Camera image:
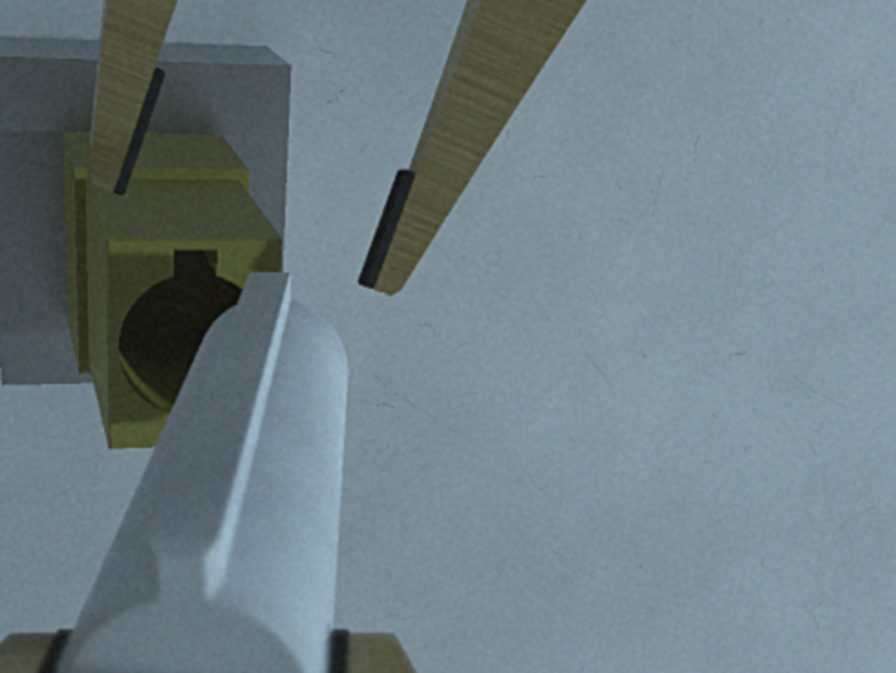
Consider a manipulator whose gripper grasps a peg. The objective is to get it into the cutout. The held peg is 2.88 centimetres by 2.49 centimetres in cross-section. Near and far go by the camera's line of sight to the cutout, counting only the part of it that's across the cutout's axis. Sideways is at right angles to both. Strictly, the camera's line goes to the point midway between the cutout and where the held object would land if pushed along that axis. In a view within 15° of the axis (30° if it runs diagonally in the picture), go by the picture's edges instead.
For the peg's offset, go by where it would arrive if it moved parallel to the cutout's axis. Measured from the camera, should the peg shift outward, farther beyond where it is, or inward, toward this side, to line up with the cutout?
Inward

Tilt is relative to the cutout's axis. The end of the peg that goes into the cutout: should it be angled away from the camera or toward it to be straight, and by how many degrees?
Toward the camera, 10°

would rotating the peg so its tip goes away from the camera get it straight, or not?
no

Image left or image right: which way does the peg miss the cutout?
Image right

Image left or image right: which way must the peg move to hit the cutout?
Image left

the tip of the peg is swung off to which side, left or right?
right

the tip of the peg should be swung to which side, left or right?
left

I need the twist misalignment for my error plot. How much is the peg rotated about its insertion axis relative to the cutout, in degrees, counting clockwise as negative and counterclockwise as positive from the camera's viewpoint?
3°

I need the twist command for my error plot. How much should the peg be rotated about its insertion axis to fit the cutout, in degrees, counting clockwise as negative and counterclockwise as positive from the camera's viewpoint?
-3°

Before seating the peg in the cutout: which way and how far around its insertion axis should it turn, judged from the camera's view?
clockwise 3°
